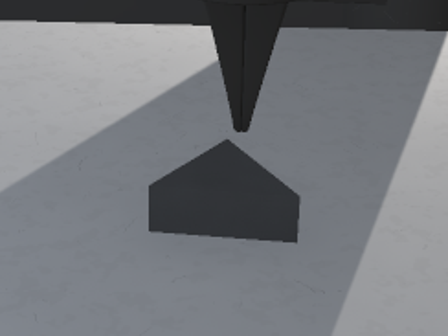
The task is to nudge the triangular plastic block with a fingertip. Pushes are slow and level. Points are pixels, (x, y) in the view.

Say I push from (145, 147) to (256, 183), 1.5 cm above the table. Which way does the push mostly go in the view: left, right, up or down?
right

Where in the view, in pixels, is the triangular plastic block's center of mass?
(224, 195)

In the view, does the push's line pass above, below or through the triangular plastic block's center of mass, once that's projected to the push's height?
Above it

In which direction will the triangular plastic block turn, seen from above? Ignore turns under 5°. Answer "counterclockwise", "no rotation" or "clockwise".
clockwise
